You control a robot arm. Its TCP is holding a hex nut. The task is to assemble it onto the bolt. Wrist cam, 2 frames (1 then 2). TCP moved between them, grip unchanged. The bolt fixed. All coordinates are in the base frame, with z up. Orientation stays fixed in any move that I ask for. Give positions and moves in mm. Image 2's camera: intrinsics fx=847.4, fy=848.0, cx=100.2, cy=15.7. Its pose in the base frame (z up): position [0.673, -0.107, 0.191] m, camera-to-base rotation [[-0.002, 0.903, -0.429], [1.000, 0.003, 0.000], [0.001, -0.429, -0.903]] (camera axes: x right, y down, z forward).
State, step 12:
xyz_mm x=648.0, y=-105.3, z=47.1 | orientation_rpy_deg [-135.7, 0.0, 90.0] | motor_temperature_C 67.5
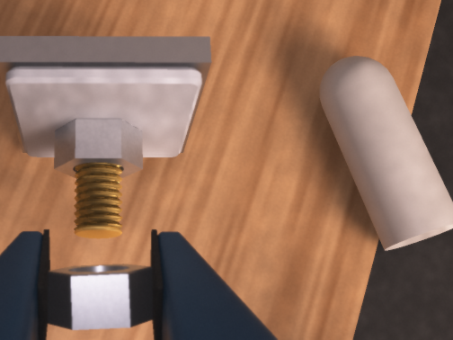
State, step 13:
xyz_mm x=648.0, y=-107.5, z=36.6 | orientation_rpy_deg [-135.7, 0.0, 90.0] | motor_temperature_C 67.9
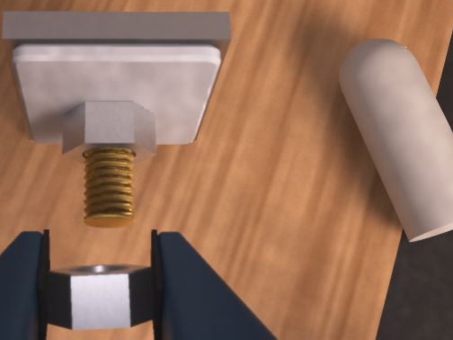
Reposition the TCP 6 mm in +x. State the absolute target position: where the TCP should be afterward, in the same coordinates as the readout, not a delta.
x=654.0, y=-107.5, z=36.6

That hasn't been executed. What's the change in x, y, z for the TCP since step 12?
x=0.0, y=-2.2, z=-10.5

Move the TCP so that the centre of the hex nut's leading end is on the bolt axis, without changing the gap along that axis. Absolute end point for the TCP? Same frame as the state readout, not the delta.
x=648.0, y=-105.6, z=23.9
